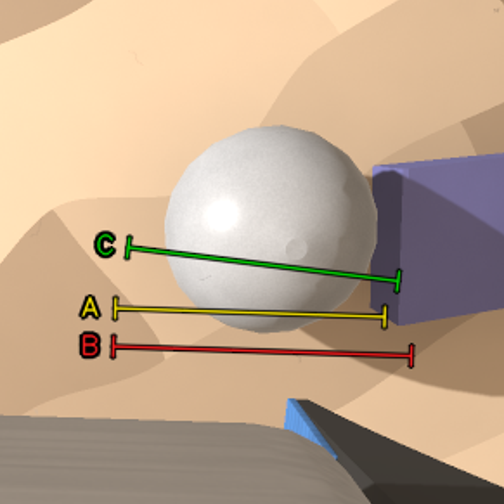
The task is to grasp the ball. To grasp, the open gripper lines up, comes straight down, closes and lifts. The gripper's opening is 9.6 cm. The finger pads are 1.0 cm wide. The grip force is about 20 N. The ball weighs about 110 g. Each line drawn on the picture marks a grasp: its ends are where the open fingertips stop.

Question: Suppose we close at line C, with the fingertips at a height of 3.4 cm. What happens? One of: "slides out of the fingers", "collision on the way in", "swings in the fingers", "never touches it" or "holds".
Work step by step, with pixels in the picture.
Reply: Open fingertips: [128, 247] and [398, 281]
Way in: clear.
The fingers overlap it by 3.5 cm from their tips.
Width at the pads: 6.8 cm
Once gripped, the pads press on it about 10° from head-on.
Weight: about 110 g
Center of mass: [266, 231], 1.2 cm horizontally from the middle of where it's gripped
The pads can hold that.
Answer: holds
